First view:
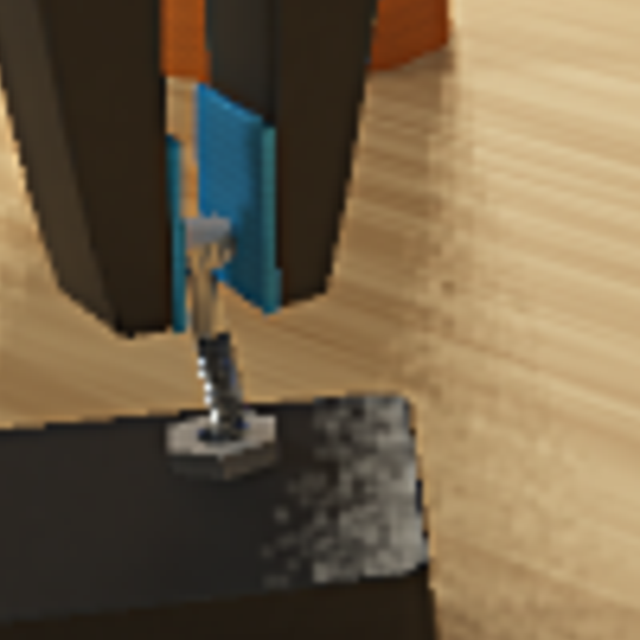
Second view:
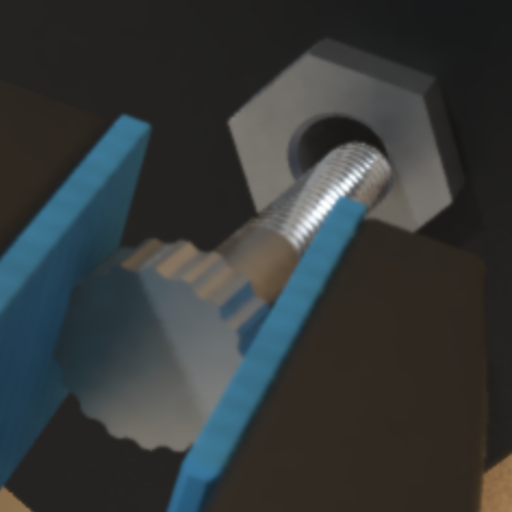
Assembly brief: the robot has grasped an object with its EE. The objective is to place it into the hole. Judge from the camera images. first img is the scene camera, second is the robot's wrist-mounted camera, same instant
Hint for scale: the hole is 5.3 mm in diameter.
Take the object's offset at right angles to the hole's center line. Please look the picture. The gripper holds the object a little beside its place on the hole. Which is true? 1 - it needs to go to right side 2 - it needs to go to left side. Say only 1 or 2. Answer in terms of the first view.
2
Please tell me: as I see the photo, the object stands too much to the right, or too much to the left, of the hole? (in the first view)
Too much to the right
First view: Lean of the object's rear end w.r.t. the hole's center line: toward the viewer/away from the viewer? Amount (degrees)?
3° toward
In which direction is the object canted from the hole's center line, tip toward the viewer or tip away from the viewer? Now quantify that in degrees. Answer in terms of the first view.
3° away
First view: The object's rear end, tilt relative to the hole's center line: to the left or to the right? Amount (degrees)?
5° left
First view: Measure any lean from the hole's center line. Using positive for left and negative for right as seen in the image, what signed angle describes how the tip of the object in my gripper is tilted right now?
-5°
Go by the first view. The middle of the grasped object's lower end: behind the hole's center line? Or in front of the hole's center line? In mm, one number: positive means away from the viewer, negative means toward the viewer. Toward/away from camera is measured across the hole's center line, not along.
0.5
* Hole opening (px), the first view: [222, 433]
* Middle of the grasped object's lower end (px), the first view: [232, 427]
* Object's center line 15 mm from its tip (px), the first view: [204, 308]
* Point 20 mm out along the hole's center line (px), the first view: [201, 267]
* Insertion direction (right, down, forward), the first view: [0.00, 0.92, 0.39]
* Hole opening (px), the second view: [341, 162]
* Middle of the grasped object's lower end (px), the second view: [361, 173]
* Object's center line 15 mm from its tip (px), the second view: [240, 279]
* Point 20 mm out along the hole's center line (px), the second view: [209, 324]
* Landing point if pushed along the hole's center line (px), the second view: [362, 170]
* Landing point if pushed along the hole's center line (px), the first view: [232, 429]
